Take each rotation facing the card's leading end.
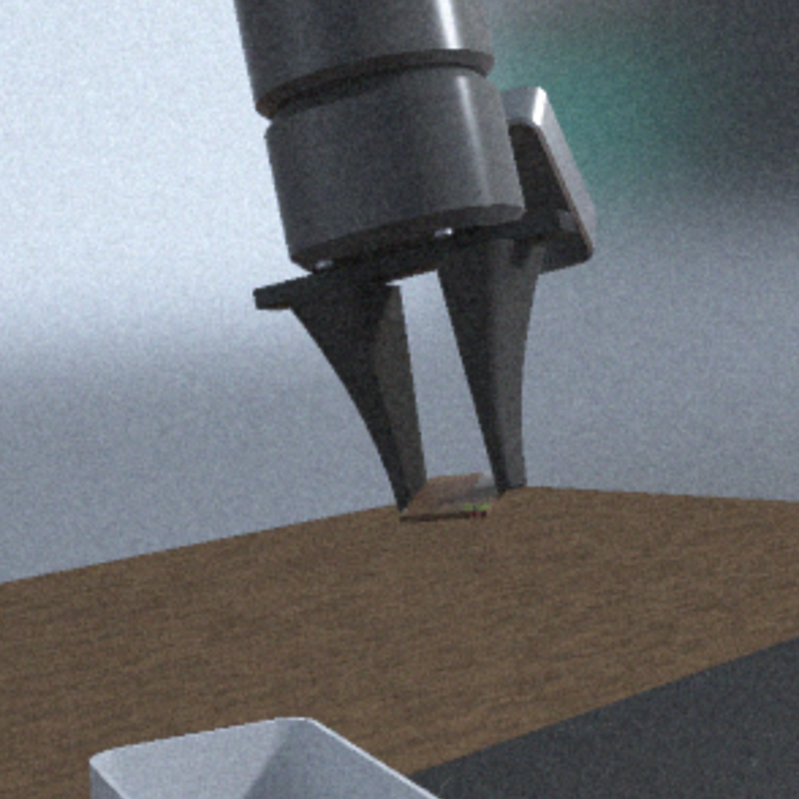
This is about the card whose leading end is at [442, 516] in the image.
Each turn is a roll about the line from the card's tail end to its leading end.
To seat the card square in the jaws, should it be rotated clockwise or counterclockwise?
counterclockwise
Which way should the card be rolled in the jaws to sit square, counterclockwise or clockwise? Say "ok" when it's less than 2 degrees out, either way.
counterclockwise
